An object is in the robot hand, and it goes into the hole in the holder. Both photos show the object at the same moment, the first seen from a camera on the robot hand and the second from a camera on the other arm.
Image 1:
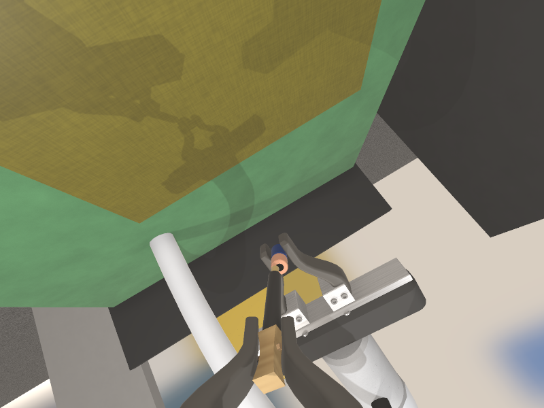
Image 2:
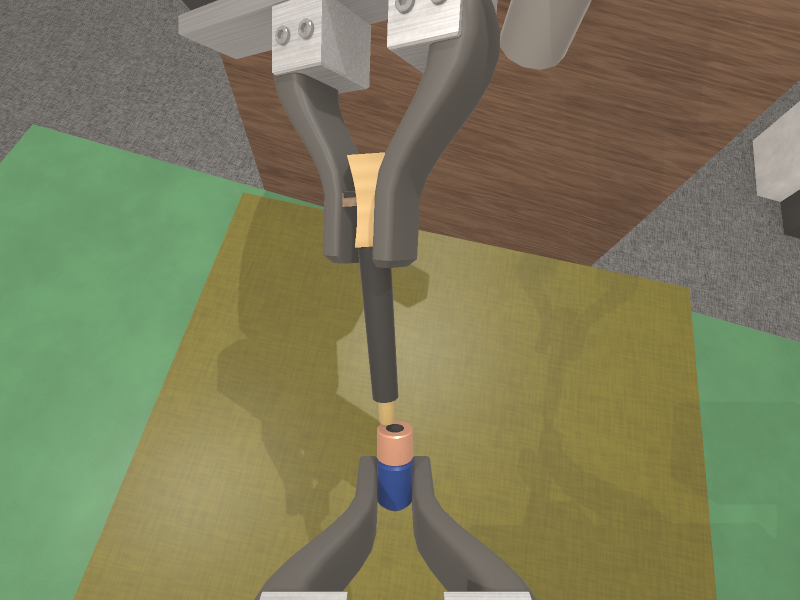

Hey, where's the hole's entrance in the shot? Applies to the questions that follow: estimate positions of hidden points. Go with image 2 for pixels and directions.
(394, 428)

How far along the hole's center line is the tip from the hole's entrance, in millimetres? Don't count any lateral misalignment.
1.3 mm

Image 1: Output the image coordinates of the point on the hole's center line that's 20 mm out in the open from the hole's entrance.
(280, 286)

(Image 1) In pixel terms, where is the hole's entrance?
(279, 267)

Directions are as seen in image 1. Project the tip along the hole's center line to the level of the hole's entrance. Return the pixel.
(275, 267)

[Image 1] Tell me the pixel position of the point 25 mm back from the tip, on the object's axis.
(273, 295)

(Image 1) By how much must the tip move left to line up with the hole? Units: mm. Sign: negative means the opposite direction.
-2.7

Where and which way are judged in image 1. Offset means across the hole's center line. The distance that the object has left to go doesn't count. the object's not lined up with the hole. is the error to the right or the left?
to the left

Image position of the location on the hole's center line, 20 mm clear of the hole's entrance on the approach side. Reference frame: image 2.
(395, 361)

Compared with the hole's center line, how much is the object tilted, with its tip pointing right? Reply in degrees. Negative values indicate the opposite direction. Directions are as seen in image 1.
2

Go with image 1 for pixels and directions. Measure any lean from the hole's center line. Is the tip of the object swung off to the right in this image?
Yes.

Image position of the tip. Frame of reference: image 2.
(387, 421)

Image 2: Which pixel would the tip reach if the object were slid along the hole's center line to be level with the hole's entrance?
(387, 425)

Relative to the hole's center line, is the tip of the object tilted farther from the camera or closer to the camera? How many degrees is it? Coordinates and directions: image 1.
4 degrees closer

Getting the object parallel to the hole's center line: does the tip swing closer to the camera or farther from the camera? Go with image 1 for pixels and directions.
Farther

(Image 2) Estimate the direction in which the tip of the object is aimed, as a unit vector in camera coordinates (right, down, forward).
[0.07, 0.98, 0.21]

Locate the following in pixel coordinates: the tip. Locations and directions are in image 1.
(275, 268)

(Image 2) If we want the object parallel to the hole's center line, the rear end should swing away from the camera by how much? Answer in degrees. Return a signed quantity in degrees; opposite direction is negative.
2

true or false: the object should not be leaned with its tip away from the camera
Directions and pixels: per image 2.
true
